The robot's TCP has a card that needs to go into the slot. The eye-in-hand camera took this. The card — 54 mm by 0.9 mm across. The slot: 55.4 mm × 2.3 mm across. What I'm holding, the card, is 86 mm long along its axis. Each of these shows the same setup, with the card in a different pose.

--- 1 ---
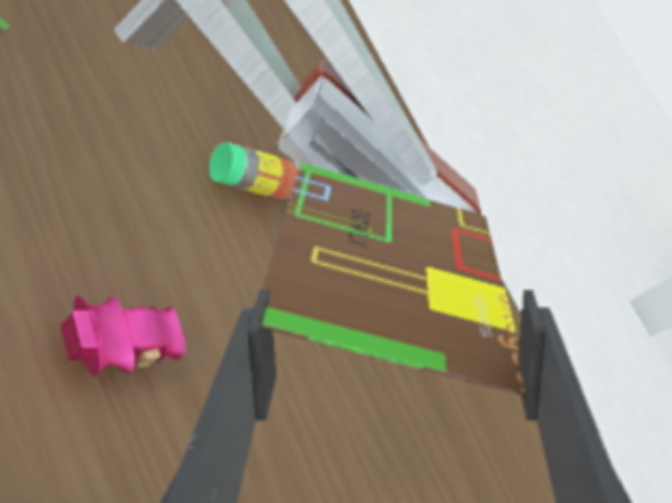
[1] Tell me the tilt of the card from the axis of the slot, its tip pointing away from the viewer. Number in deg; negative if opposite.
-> 0

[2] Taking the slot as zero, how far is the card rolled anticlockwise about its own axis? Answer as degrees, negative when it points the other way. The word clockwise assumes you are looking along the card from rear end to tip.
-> 25

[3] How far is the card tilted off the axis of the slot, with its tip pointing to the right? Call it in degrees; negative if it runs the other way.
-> 0

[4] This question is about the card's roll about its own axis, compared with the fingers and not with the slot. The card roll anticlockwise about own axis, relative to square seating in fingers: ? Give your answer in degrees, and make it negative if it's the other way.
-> -17

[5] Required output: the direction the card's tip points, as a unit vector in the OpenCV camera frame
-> [0.00, -0.44, 0.90]

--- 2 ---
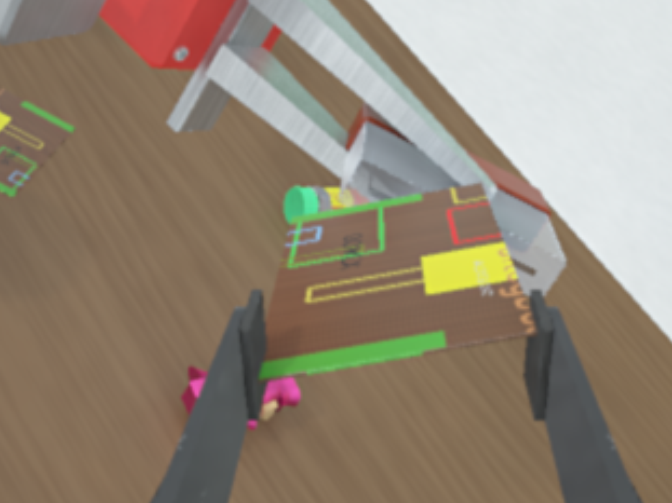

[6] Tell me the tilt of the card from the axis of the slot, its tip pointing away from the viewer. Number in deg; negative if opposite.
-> 2

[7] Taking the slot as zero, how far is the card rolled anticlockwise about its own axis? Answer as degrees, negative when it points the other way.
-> 39

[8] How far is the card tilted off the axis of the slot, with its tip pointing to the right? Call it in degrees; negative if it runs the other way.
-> -2

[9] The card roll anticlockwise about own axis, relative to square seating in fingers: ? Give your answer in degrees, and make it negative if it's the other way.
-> 11

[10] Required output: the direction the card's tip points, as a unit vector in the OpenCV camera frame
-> [-0.03, -0.40, 0.91]

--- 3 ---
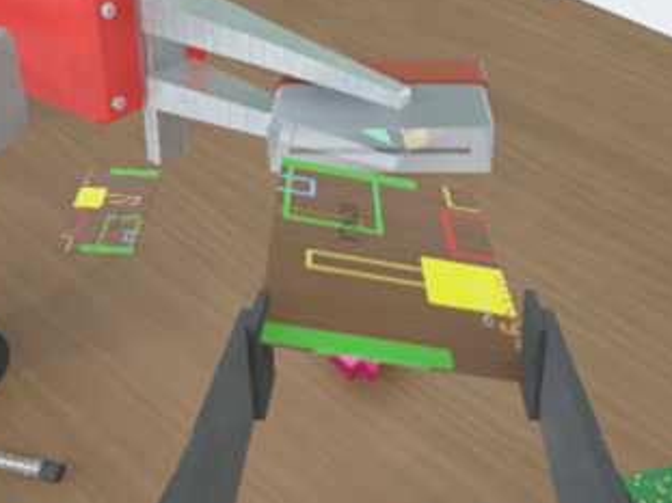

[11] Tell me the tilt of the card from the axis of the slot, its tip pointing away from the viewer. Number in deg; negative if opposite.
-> 4

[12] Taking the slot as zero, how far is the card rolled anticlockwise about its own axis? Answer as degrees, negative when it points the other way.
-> -13

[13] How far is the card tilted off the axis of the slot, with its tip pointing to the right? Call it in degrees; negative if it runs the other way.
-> -4

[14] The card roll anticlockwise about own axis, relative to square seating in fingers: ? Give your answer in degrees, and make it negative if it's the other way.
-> -13

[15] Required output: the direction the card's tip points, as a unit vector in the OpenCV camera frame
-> [-0.07, -0.49, 0.87]
